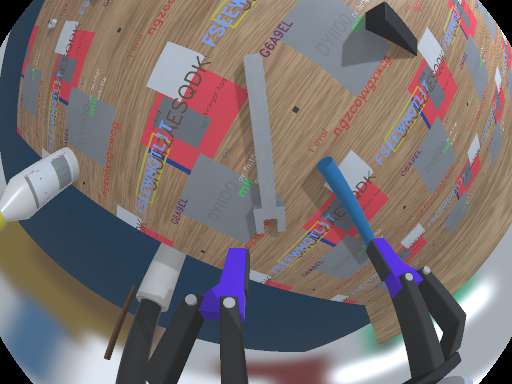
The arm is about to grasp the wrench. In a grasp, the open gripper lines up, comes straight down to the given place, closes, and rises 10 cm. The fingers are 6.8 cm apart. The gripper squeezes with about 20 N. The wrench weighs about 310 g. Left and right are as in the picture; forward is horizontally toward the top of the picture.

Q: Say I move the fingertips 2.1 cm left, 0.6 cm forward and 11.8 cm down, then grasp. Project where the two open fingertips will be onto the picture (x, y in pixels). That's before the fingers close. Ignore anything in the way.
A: (233, 162) and (297, 161)

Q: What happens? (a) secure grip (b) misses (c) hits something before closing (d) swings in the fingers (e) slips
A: a
